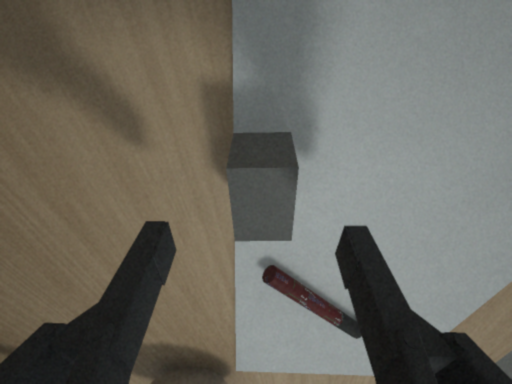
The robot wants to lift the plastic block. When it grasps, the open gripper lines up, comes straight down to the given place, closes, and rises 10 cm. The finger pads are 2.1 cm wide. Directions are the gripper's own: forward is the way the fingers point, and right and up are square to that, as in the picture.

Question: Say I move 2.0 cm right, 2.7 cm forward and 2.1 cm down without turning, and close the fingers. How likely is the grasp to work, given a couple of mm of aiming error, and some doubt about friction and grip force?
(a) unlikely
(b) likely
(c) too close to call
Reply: a

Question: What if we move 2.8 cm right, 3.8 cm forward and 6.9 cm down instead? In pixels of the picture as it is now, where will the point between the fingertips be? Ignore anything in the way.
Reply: (292, 261)

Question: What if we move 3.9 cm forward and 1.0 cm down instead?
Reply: (256, 201)
